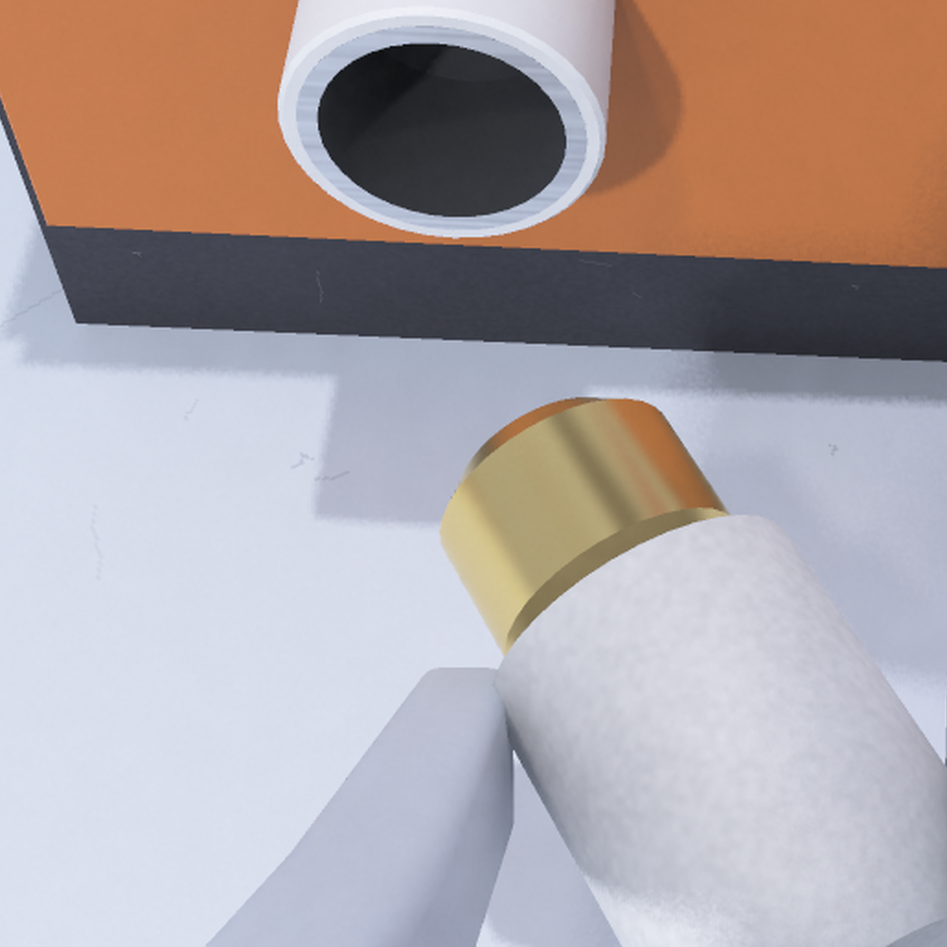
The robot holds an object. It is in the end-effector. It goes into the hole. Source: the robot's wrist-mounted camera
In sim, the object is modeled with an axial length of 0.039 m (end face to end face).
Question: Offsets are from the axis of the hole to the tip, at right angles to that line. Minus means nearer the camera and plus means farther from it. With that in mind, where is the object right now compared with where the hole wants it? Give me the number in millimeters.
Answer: +5.5 mm
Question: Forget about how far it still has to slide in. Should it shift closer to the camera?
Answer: Yes
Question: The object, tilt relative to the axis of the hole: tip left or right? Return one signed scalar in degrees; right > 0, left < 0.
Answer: -30.7
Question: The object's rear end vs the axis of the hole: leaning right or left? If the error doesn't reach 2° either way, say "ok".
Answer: Right
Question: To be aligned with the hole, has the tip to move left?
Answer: Yes
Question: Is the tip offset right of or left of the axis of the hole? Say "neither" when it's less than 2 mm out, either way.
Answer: Right
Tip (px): (540, 458)
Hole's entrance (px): (442, 134)
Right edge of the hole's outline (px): (565, 150)
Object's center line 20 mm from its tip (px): (692, 706)
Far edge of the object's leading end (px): (534, 508)
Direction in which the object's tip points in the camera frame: [-0.51, -0.72, 0.47]
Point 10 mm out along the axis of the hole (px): (427, 244)
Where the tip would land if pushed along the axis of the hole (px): (561, 203)
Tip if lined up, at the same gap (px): (406, 394)
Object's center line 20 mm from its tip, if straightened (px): (516, 743)
